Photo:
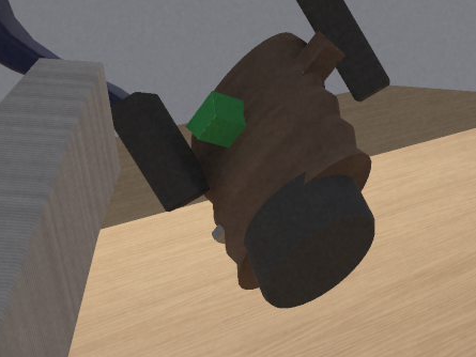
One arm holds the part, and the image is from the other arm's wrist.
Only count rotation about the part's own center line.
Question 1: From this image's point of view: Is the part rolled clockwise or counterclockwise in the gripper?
counterclockwise
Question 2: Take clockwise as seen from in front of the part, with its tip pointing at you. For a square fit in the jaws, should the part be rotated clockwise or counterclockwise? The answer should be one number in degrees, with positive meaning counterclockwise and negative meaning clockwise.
-27
